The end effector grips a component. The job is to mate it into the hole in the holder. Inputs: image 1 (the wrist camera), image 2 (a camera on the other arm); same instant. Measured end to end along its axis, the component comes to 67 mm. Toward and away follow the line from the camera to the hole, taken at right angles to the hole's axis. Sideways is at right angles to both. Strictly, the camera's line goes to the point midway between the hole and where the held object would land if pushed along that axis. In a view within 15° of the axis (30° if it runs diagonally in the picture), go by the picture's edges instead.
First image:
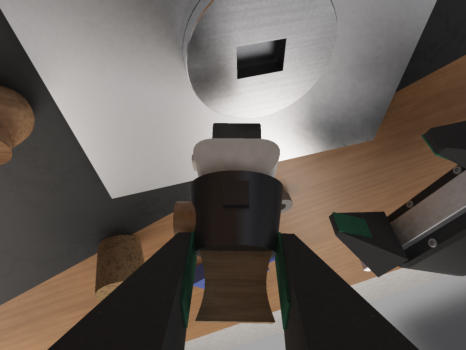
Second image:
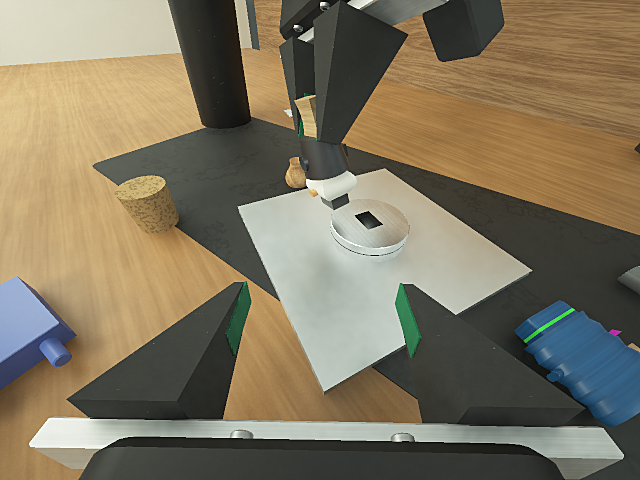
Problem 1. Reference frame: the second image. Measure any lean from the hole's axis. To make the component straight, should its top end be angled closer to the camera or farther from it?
It should be angled closer to the camera.
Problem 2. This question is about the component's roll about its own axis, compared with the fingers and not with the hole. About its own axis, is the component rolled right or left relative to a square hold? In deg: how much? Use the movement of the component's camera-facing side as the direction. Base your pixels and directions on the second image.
0°
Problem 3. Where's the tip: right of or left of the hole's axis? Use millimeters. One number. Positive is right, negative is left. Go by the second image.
-24.5
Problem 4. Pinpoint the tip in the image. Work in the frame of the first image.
(236, 132)
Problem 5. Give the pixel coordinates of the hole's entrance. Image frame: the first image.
(260, 59)
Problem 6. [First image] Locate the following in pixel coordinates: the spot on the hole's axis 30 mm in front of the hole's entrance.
(290, 112)
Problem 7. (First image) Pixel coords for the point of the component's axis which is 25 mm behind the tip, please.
(236, 191)
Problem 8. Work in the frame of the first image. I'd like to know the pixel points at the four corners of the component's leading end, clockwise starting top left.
(214, 123), (259, 123), (257, 141), (215, 140)
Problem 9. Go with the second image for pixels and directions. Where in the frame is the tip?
(335, 203)
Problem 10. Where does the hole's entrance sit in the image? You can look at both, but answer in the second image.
(368, 219)
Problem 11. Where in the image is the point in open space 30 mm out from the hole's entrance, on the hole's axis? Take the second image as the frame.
(375, 183)
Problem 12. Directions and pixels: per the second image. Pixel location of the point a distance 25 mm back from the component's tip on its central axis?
(326, 169)
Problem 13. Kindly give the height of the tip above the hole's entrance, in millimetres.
13.1
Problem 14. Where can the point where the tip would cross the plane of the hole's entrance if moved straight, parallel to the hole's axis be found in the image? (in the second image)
(334, 217)
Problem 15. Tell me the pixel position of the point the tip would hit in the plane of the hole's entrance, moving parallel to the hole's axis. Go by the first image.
(228, 110)
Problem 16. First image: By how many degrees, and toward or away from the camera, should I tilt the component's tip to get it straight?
5 degrees, away from the camera.
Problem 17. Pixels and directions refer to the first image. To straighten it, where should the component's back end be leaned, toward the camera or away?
It should be leaned toward the camera.
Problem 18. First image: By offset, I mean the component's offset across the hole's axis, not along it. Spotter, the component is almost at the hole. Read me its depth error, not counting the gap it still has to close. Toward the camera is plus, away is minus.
-15.1 mm
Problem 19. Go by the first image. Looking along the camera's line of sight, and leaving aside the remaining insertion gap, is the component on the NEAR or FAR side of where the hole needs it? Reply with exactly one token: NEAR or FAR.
FAR
